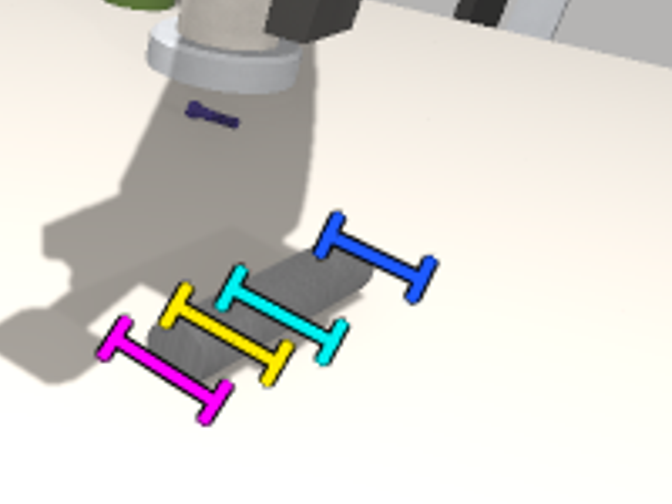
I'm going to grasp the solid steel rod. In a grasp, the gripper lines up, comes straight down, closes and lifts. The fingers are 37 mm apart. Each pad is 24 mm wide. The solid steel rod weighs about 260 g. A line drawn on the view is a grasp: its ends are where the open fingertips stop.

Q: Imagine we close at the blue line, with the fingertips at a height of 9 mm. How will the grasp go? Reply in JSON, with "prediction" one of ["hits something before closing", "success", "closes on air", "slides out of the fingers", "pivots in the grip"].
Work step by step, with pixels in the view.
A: Open fingertips: (329, 235) and (421, 279)
Way in: clear.
Between the pads: nothing. They close 5 mm to the side of it.
Answer: {"prediction": "closes on air"}
